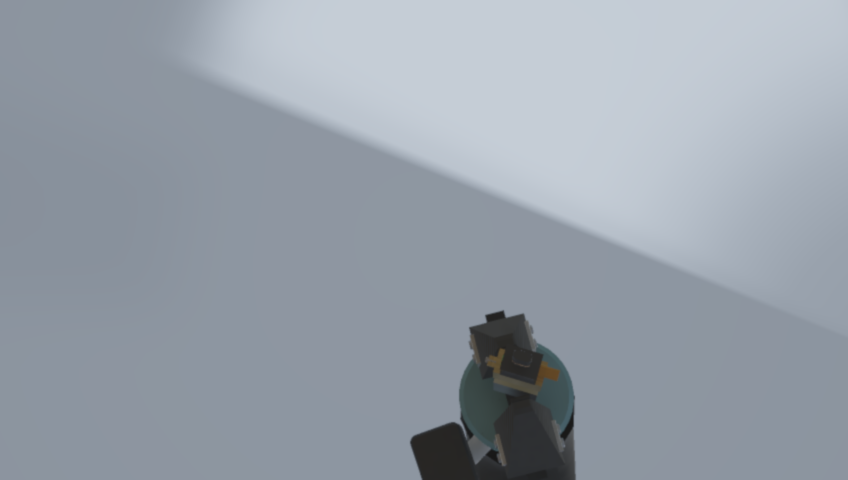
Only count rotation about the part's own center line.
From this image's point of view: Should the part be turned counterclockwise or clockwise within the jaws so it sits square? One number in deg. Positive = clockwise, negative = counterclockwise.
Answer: -31
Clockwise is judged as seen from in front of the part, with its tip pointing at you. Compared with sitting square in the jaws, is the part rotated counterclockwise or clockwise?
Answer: clockwise
